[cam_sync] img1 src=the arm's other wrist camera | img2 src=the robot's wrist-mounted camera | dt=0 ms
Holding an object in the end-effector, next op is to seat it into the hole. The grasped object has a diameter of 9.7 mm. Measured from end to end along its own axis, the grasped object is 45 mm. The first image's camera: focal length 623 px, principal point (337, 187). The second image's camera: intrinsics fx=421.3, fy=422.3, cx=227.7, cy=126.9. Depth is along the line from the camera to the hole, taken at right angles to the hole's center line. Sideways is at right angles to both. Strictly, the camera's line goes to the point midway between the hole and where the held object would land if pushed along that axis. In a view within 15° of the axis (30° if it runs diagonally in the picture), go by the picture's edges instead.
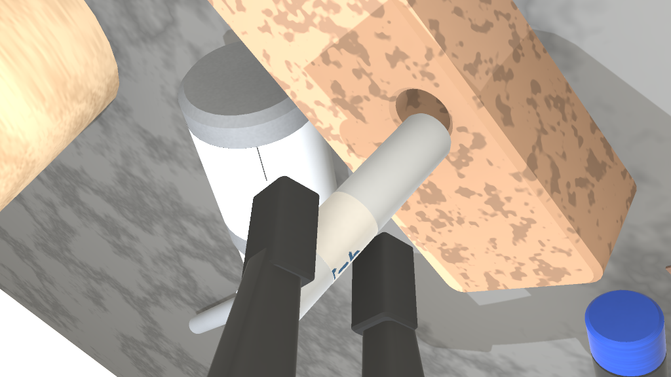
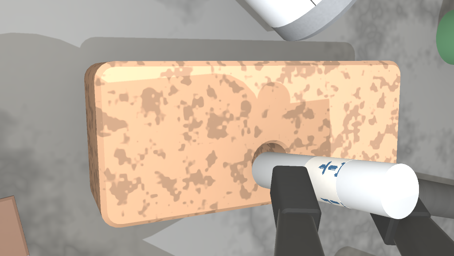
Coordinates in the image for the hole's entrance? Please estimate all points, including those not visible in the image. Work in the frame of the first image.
(420, 117)

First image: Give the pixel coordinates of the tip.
(430, 133)

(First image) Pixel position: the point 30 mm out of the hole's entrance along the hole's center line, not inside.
(332, 232)

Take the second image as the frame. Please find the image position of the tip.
(265, 169)

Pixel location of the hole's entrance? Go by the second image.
(272, 163)

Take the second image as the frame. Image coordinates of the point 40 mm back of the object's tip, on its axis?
(380, 188)

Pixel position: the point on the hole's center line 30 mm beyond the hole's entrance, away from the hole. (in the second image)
(342, 191)

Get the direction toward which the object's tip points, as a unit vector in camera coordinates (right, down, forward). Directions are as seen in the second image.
[-0.45, 0.00, 0.89]

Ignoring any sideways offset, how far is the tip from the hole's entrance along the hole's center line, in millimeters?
1.6 mm

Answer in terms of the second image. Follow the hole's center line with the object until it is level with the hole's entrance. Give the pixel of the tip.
(262, 168)

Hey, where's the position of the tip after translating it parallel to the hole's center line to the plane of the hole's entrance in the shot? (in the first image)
(434, 127)

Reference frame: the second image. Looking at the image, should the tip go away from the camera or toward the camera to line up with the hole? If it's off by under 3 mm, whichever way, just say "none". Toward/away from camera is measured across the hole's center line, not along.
none

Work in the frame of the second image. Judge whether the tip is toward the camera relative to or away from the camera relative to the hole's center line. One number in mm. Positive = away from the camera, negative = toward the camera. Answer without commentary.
-2.2

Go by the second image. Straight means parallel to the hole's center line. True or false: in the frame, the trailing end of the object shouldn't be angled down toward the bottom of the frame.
False

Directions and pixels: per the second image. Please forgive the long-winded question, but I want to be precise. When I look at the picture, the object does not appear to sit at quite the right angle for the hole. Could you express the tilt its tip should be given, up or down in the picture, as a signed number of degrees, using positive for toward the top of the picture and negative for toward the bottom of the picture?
+7.8°

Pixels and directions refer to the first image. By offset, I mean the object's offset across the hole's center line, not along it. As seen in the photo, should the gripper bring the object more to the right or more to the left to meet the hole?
It should bring it more to the left.

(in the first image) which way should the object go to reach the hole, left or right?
left
